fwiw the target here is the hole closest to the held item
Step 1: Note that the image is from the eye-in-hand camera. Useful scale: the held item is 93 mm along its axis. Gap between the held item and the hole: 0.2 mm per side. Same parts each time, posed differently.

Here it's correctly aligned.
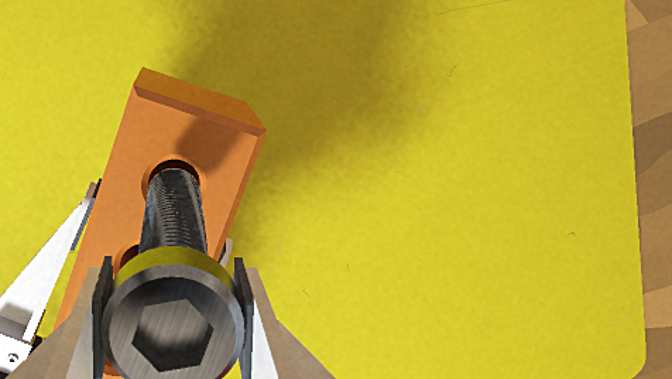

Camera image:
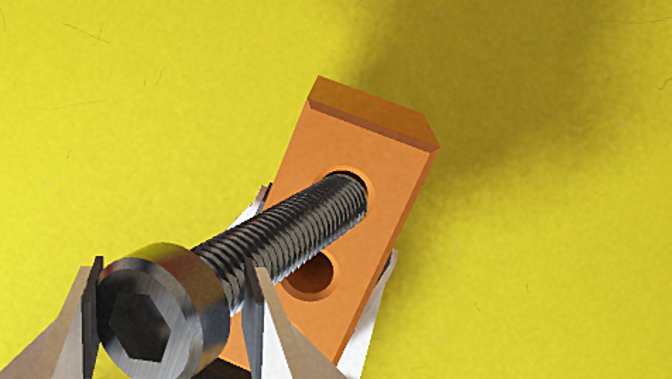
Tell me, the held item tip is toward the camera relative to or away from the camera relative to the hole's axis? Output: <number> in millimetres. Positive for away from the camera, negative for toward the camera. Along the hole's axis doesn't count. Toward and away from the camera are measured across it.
-6.9

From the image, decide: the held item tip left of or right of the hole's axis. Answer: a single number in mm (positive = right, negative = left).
+0.2

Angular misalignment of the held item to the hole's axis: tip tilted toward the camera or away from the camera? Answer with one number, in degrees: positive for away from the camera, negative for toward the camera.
-1
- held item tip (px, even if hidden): (342, 200)
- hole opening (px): (341, 196)
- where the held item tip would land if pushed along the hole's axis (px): (344, 175)
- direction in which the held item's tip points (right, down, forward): [0.58, -0.21, 0.79]
